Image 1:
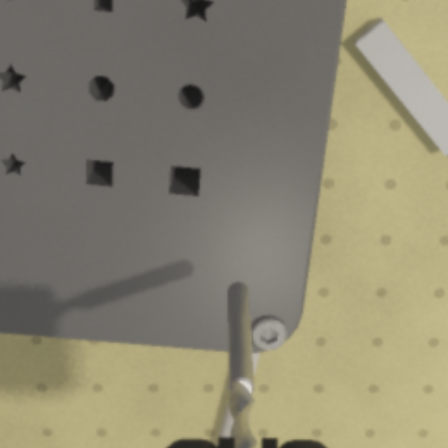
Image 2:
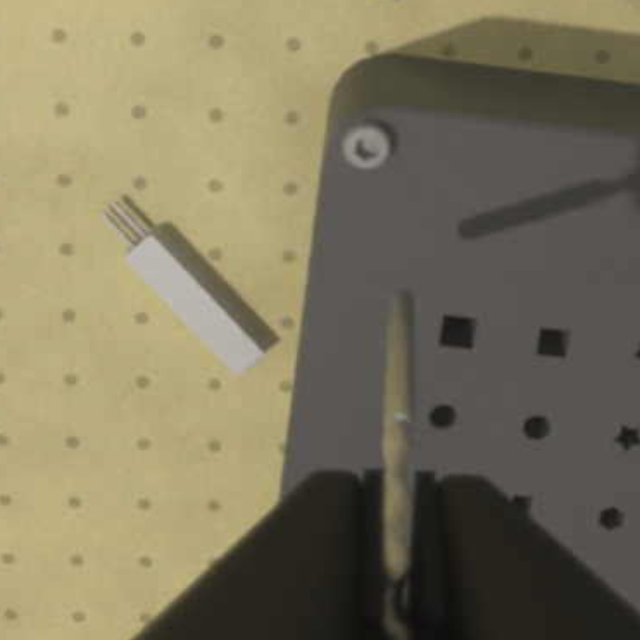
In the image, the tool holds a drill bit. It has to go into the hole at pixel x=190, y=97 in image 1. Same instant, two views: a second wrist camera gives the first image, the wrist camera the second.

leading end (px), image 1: [238, 290]
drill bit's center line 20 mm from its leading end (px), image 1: [240, 363]
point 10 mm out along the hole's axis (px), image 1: [185, 117]
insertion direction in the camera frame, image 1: [-0.02, -0.43, 0.90]
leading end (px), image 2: [402, 299]
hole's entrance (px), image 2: [443, 417]
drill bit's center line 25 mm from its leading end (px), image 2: [399, 424]
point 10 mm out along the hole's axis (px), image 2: [448, 463]
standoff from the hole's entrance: 13.5 mm
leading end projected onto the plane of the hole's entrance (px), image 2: [399, 250]
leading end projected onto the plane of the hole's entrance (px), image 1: [239, 250]
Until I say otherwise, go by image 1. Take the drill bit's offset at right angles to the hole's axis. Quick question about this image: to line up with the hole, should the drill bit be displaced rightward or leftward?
It should be displaced leftward.
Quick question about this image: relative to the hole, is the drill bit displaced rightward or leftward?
It's displaced rightward.
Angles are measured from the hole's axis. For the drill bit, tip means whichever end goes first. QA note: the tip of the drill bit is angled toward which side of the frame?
Left
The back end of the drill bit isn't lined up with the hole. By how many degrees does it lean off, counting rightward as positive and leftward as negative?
+2°
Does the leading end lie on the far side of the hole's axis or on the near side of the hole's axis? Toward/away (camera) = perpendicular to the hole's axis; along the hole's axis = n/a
far side
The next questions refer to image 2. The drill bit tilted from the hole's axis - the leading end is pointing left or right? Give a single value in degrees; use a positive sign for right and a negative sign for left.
+2
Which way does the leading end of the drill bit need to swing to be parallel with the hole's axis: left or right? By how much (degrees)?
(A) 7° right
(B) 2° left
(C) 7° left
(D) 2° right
B
